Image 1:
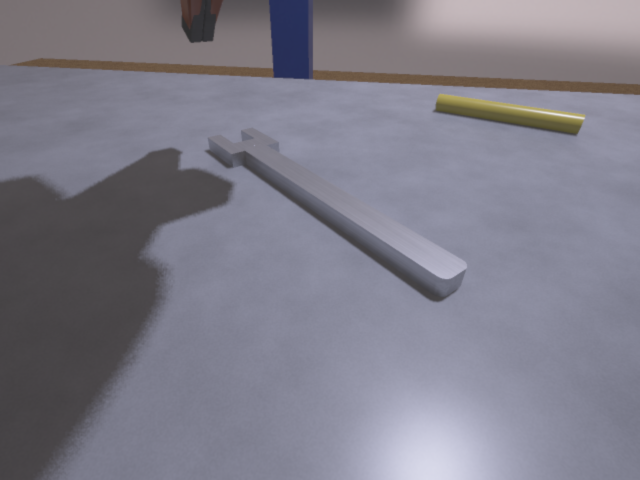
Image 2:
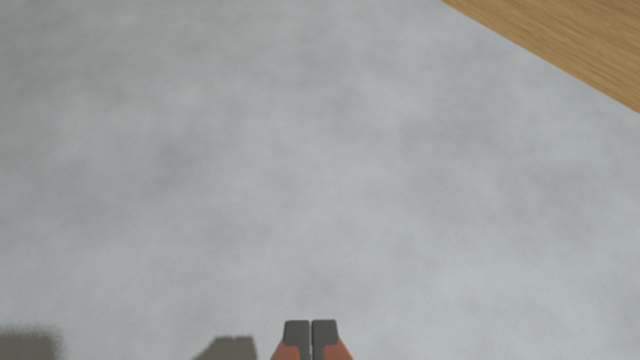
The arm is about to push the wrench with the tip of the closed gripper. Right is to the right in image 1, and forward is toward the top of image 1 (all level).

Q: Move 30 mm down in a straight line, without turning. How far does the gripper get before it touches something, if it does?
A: All the way
